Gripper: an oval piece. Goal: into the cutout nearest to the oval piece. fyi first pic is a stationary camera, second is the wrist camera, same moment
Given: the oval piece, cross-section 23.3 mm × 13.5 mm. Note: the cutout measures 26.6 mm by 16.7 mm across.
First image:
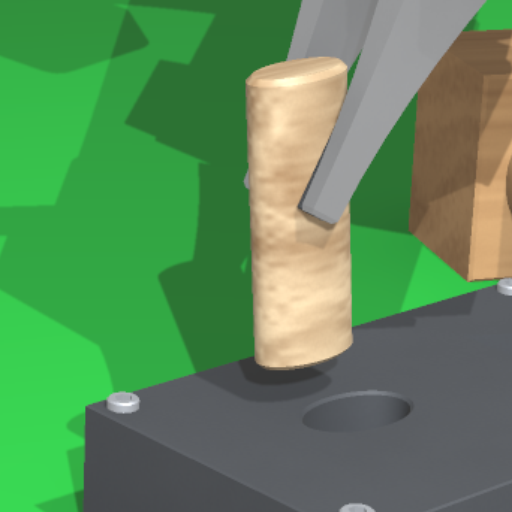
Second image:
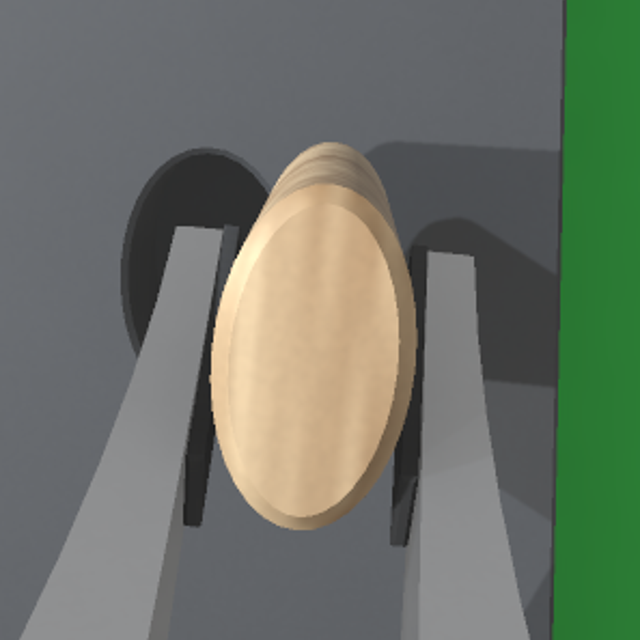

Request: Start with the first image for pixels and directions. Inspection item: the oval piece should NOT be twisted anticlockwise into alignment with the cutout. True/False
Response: False
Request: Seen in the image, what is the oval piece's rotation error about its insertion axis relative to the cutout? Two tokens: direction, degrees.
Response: clockwise 6
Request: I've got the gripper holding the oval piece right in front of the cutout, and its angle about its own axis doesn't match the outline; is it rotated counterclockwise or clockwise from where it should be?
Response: It's rotated 6° clockwise from where it should be.
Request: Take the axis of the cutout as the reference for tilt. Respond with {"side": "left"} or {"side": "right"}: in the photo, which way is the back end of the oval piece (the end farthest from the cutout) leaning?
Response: {"side": "left"}
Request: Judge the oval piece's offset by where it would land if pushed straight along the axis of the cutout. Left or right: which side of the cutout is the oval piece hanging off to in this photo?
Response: left
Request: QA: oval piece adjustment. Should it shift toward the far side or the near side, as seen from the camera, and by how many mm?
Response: Near side, 5.8 mm
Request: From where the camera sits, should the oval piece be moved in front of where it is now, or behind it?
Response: in front
